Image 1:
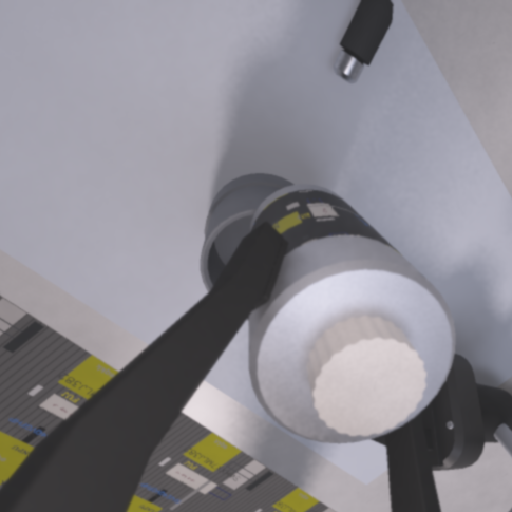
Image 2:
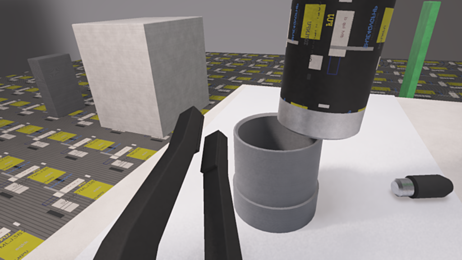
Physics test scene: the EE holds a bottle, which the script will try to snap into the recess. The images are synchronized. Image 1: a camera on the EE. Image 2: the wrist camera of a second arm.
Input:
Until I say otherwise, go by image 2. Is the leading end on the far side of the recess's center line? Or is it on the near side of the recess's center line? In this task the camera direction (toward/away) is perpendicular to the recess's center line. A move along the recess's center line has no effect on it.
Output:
near side
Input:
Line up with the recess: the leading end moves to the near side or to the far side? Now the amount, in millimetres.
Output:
far side, 1.4 mm
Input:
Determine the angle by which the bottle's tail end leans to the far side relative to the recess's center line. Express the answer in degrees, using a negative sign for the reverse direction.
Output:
3
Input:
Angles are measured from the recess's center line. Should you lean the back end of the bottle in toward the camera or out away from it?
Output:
toward
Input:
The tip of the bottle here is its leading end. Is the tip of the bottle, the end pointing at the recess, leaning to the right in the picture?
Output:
No
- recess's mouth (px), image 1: (267, 269)
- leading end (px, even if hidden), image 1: (306, 240)
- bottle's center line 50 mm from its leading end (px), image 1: (320, 271)
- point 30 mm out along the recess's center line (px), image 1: (269, 294)
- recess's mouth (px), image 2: (277, 128)
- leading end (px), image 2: (316, 123)
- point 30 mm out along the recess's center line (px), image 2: (279, 91)
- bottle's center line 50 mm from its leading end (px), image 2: (330, 52)
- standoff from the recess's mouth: 7.5 mm
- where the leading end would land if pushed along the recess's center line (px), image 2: (315, 132)
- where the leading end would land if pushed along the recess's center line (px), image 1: (304, 235)
